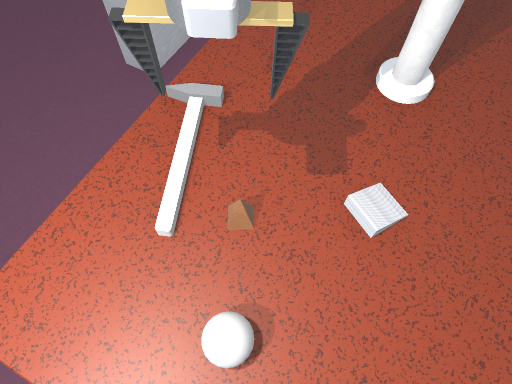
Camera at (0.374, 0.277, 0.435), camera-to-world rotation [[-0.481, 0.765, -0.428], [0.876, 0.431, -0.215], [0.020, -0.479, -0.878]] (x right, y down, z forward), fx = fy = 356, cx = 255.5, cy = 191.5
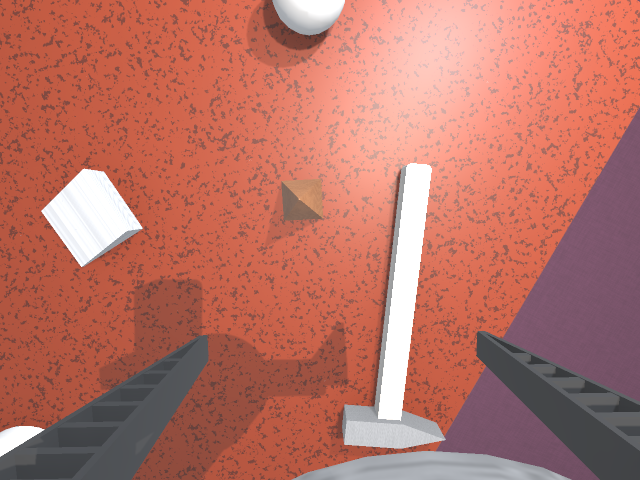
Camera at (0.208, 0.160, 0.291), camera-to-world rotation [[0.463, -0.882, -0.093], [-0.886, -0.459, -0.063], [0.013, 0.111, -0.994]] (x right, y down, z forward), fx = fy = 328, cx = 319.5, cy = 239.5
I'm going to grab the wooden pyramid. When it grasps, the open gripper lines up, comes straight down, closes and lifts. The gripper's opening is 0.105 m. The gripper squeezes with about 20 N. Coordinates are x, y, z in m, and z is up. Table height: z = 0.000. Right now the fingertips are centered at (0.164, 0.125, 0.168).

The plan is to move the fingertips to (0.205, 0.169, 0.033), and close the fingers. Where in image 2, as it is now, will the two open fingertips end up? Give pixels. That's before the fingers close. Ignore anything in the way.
(236, 203) and (371, 201)

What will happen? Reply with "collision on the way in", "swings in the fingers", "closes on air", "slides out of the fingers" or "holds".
holds

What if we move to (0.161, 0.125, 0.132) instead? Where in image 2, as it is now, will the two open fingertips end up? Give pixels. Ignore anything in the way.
(229, 321) and (438, 318)

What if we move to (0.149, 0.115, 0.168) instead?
(214, 391) and (478, 386)
